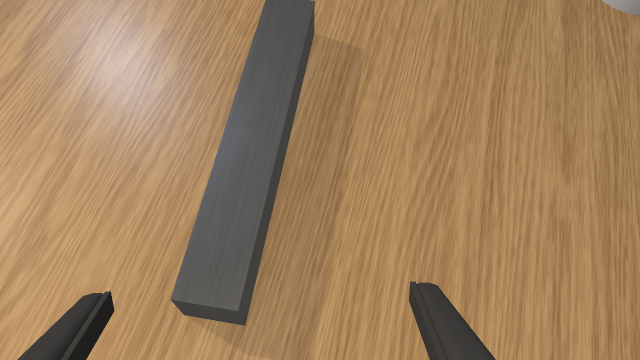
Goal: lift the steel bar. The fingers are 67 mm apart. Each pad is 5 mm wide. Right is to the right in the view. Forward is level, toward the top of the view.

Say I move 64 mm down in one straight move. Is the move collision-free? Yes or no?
Yes

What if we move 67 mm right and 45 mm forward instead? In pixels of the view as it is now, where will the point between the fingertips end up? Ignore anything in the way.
(515, 134)

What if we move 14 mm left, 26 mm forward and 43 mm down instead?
(236, 253)
